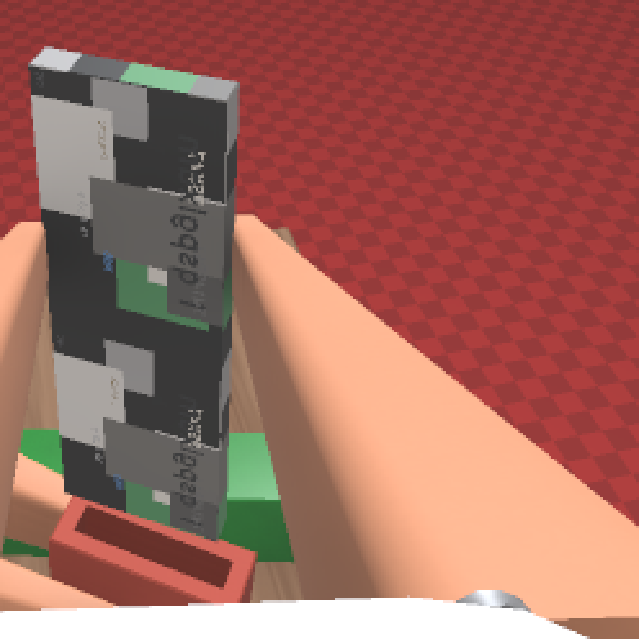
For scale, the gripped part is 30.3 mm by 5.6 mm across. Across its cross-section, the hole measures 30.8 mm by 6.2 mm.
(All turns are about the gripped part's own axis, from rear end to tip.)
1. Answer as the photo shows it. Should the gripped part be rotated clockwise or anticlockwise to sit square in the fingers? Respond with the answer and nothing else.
anticlockwise

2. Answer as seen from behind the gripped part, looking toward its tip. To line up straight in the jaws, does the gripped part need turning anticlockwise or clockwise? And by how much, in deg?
22.6° anticlockwise

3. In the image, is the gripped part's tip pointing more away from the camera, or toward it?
away

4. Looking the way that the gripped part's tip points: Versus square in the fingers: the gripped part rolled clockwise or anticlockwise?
clockwise
